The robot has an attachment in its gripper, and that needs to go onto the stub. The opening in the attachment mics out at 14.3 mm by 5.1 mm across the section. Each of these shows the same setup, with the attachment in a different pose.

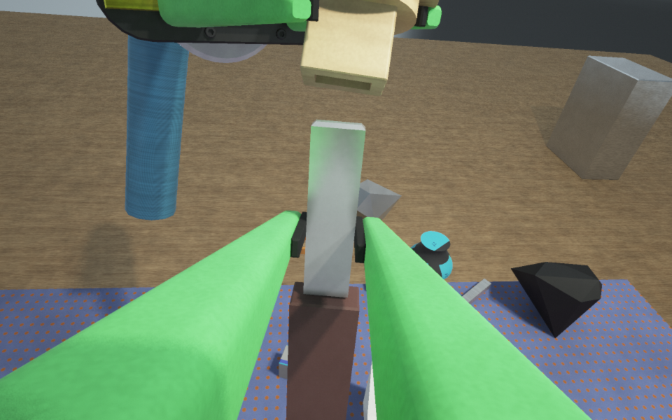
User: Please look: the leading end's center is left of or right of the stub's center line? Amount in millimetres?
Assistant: right, 0.2 mm
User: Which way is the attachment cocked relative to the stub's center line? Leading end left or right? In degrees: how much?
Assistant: left, 4°
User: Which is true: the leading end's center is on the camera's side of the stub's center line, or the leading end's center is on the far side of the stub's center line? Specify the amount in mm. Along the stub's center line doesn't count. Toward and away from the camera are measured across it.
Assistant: far side, 7.4 mm
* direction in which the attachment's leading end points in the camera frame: [-0.14, 0.99, -0.05]

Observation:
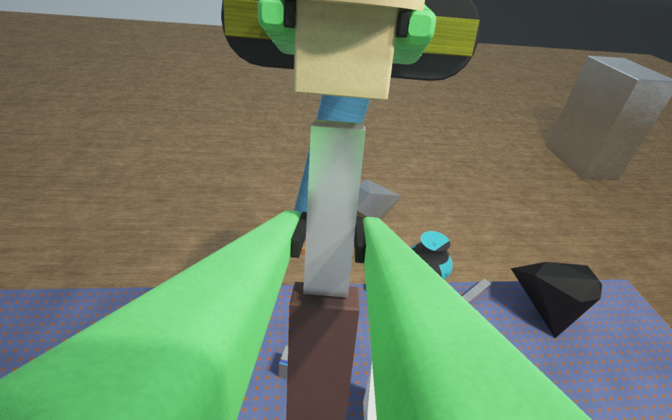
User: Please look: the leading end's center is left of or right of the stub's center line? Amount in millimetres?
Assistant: 0.0 mm
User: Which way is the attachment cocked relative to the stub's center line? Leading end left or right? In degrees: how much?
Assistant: 0°
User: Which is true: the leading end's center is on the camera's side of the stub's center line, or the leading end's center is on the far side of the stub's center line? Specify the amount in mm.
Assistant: 0.0 mm
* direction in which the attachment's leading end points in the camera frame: [-0.08, 0.91, 0.41]

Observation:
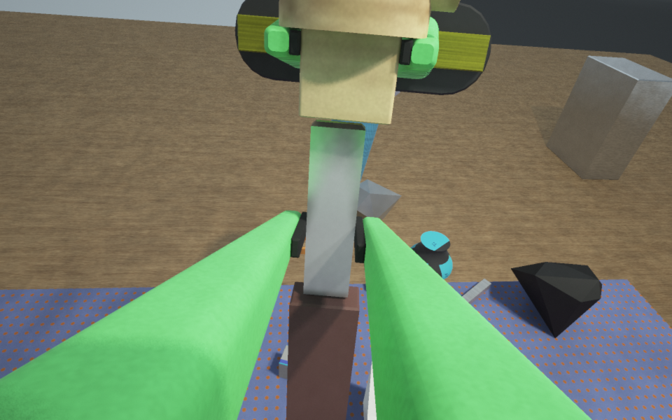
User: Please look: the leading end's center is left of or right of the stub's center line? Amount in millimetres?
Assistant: right, 1.5 mm
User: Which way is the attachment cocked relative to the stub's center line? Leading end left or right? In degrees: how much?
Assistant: 0°
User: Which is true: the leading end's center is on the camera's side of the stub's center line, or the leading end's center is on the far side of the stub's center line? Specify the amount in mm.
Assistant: camera's side, 0.6 mm
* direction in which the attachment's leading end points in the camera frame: [-0.08, 0.91, 0.41]

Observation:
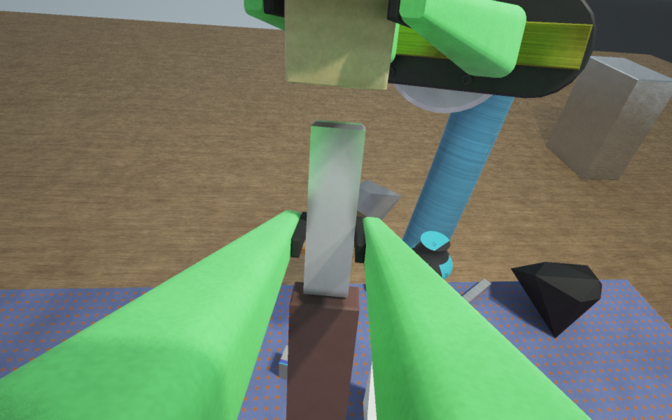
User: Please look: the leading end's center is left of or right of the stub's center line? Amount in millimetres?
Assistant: left, 1.2 mm
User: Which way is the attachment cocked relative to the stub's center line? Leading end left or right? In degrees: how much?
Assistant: 0°
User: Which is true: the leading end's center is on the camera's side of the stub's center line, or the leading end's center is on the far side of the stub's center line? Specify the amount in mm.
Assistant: camera's side, 5.4 mm
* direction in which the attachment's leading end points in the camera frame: [-0.07, 0.83, 0.55]

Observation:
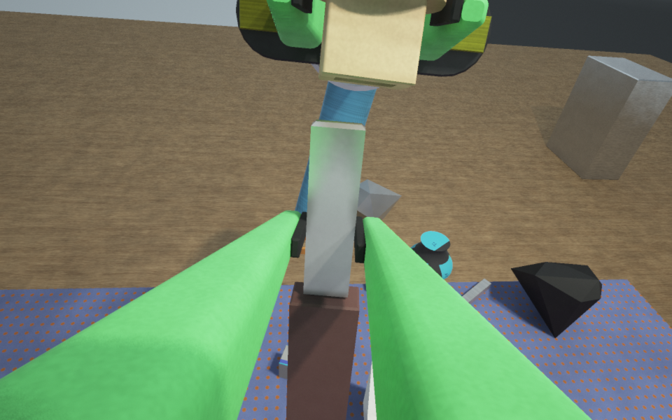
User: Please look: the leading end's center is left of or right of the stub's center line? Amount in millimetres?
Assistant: right, 5.3 mm
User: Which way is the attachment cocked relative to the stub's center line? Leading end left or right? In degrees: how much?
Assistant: left, 1°
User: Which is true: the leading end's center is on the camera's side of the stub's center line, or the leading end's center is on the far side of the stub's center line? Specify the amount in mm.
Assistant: 0.0 mm
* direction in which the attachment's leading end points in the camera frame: [-0.11, 0.97, 0.19]

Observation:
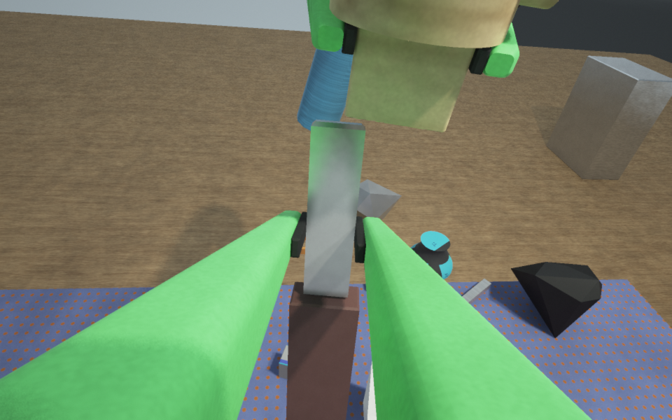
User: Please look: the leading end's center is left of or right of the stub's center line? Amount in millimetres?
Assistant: right, 12.4 mm
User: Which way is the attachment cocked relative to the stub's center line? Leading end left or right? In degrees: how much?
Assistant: left, 5°
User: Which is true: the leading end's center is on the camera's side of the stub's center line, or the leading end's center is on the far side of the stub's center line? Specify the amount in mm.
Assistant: camera's side, 8.5 mm
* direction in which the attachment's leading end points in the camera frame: [-0.13, 0.73, 0.67]
